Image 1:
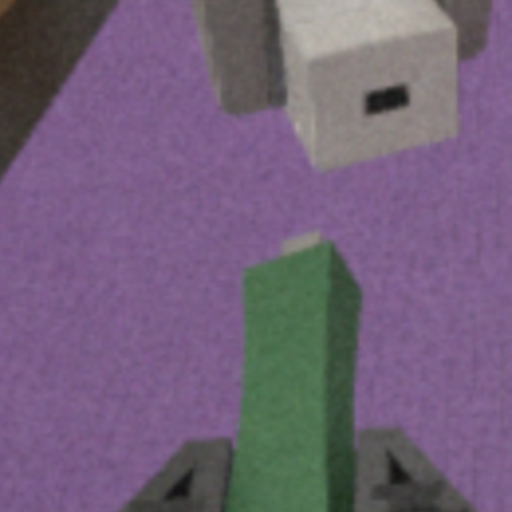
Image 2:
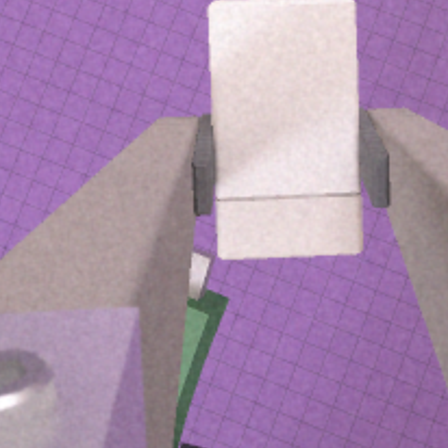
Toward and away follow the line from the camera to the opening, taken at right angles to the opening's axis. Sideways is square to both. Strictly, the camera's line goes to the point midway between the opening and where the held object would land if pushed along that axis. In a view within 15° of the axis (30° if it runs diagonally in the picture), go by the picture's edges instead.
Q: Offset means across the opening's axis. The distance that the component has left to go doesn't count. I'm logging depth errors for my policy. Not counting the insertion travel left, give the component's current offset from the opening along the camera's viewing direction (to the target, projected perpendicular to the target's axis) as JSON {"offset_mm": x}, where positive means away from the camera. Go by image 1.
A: {"offset_mm": 8.6}
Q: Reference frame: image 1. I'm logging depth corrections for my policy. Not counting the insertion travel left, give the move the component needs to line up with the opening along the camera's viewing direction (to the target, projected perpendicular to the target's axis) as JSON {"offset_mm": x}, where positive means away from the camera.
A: {"offset_mm": -8.6}
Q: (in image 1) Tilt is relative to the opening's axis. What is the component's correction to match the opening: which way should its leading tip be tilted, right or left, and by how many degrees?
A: Left, 18.3 degrees
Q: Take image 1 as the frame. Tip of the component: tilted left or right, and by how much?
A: Right by 18.3°
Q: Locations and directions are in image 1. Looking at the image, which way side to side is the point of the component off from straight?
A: Right
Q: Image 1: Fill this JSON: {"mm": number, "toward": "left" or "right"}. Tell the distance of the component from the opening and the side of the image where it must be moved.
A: {"mm": 17.1, "toward": "right"}
